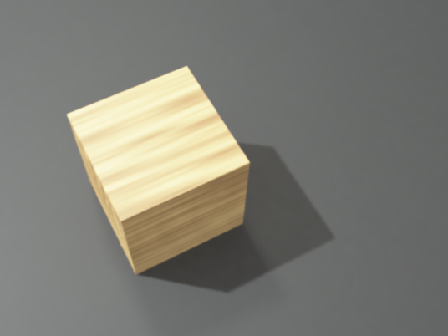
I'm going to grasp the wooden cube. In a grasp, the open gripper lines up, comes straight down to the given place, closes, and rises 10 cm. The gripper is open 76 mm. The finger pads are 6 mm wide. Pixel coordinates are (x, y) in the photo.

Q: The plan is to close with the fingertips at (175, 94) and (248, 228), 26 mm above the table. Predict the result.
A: It's held firmly, and lifts cleanly.
